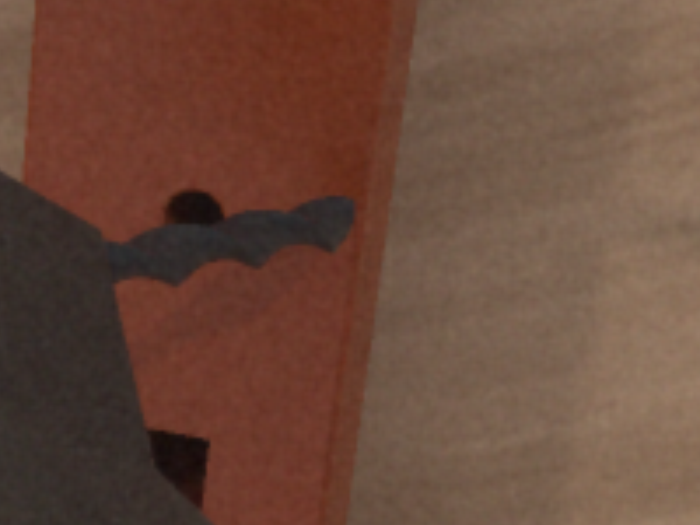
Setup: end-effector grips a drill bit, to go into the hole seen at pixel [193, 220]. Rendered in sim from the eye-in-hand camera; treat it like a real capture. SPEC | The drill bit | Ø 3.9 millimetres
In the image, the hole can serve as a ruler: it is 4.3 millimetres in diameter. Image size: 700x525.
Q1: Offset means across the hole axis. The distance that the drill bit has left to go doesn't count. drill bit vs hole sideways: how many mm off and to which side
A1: 10.3 mm, right
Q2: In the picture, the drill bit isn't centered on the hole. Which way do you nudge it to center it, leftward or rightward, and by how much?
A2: Leftward, 10.3 mm
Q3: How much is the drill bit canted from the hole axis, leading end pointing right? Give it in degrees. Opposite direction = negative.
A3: 20
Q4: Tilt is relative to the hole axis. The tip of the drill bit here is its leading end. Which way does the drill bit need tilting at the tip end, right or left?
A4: Left
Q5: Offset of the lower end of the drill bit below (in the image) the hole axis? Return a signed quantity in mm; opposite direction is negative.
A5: -1.6
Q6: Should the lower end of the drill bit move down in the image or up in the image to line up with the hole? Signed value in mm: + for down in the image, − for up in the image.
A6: 1.6
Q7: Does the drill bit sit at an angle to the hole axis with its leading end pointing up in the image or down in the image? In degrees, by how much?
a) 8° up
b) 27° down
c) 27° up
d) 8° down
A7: d
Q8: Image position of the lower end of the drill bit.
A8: (340, 223)
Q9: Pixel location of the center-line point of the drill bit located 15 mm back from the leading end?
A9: (224, 245)
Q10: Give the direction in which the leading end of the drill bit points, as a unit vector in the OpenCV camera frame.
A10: [0.67, -0.13, 0.73]
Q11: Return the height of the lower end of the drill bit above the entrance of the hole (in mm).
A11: 1.8
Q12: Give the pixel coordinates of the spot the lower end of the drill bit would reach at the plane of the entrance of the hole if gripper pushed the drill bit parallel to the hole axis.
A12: (344, 215)
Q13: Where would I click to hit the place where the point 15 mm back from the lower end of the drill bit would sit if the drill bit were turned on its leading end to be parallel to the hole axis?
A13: (301, 291)
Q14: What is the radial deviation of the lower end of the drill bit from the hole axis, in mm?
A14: 10.4
